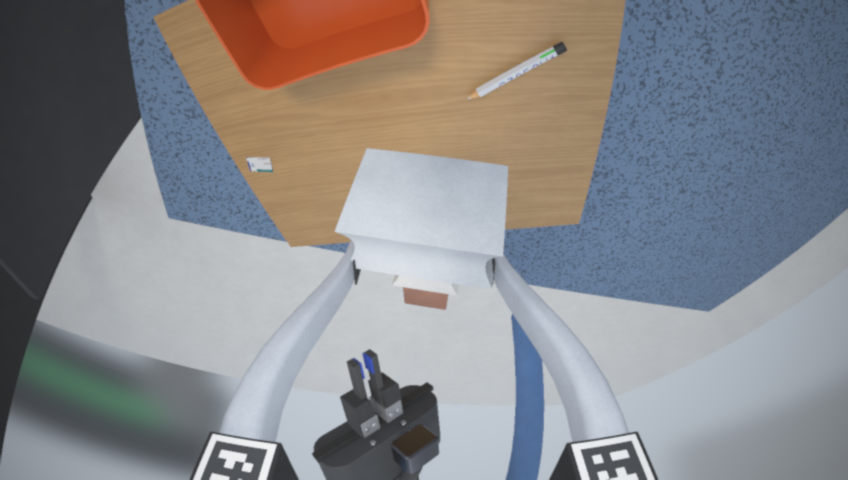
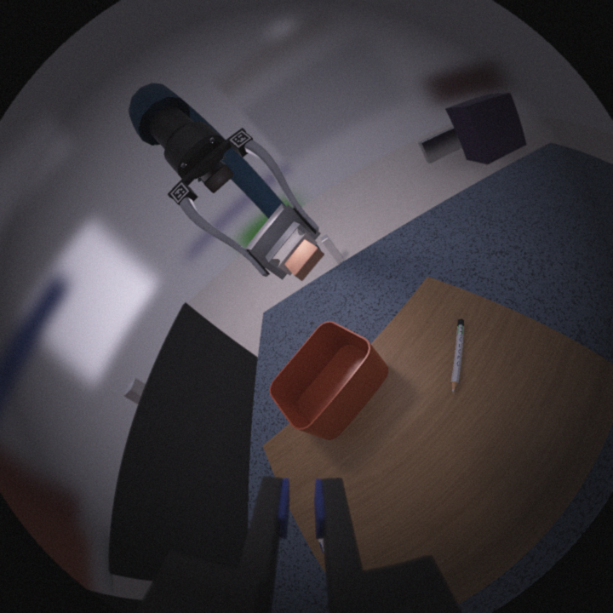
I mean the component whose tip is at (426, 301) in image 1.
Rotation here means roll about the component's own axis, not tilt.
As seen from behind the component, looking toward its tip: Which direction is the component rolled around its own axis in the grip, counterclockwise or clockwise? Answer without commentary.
clockwise
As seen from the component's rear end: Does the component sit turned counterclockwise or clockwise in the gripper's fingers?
clockwise
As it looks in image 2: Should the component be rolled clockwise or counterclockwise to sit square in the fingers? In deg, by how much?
clockwise, 10°
